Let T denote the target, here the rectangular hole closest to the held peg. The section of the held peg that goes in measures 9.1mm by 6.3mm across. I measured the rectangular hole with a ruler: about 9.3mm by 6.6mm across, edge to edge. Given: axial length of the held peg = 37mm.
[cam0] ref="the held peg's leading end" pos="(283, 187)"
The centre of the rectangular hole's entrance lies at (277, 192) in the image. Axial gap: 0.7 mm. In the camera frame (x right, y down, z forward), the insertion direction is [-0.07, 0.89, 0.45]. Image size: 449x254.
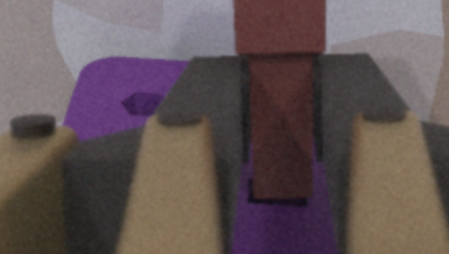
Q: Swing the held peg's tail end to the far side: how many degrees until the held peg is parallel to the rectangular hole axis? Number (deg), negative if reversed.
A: -2.8
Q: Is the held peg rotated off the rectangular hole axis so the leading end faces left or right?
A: Right
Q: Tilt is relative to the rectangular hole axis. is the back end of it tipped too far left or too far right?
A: left
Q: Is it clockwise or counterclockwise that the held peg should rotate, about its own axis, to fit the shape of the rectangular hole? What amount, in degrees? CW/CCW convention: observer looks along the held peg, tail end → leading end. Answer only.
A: 0.0°
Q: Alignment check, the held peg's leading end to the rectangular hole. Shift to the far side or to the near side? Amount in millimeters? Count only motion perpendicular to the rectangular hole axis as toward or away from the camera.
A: Near side, 0.4 mm
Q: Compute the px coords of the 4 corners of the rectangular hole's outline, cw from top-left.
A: (248, 178), (306, 181), (308, 207), (247, 203)
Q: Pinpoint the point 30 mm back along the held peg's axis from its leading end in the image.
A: (279, 10)
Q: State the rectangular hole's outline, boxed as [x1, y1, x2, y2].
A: [247, 178, 308, 207]
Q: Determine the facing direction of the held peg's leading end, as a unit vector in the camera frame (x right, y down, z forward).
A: [0.03, 0.91, 0.40]
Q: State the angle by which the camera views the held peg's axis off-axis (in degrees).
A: 56.7°
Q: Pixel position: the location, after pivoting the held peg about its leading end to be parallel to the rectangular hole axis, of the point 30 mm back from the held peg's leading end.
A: (299, 16)
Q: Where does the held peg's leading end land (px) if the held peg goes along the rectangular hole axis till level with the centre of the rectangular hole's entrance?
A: (282, 191)
